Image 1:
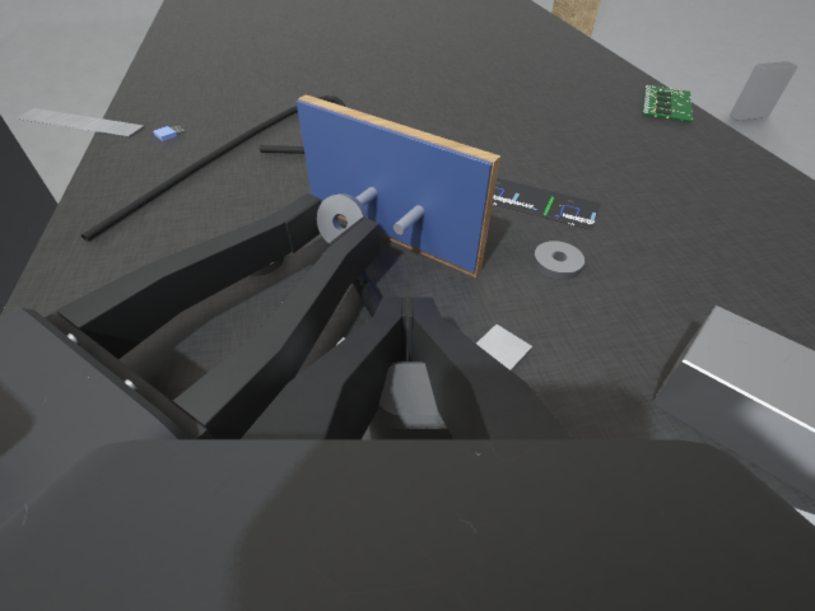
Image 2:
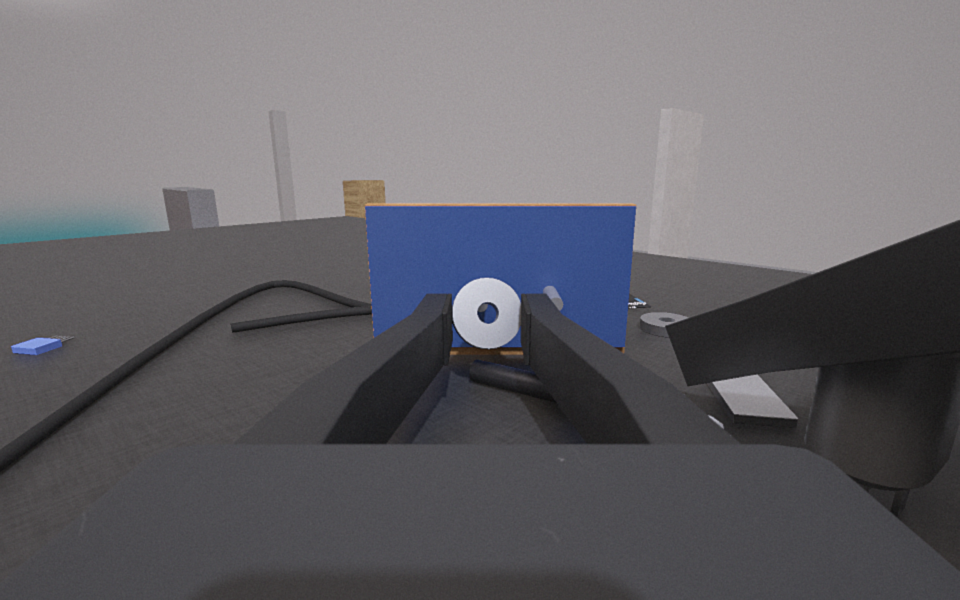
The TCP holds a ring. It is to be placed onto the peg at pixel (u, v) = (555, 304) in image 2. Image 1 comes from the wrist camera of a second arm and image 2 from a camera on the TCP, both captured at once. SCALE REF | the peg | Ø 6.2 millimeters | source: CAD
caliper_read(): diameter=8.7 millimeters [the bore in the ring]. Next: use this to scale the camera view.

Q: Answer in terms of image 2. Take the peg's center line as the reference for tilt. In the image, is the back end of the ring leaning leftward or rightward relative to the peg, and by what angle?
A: Rightward, 16°
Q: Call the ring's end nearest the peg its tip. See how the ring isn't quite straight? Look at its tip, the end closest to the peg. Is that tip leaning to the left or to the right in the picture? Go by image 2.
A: Left
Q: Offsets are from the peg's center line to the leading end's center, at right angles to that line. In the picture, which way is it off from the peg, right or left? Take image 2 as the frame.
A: left
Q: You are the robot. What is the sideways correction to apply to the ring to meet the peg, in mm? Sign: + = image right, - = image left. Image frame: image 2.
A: +28.6 mm
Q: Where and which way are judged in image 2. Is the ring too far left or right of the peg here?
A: left
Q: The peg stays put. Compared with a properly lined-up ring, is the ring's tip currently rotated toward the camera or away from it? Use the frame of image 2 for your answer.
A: The tip is rotated 22° away from the camera.
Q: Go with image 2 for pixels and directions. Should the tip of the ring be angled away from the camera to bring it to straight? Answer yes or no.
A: no
